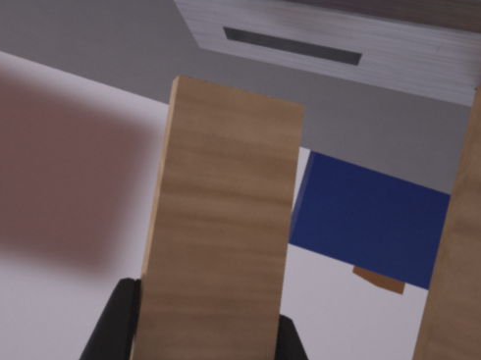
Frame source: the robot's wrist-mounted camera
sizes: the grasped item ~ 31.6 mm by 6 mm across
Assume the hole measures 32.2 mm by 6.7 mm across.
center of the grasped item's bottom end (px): [240, 92]
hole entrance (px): [289, 45]
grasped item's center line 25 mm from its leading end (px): [225, 198]
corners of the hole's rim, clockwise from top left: [222, 26], [362, 53], [357, 65], [227, 39]
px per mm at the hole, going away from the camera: 1.9
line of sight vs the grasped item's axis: 75 degrees
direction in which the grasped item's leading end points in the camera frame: [0.15, -0.98, 0.12]
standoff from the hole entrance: 14 mm
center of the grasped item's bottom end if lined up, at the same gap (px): [272, 100]

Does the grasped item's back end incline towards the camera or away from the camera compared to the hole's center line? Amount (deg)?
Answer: 1 degree away

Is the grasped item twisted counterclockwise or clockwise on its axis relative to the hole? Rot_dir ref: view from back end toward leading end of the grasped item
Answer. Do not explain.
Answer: clockwise

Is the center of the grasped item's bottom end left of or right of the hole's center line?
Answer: left

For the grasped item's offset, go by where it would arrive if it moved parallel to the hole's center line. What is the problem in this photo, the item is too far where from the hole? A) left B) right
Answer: A

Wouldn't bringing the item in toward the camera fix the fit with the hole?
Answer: Yes

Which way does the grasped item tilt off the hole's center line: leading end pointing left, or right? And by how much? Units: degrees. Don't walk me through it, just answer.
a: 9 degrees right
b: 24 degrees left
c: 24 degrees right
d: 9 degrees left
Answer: d
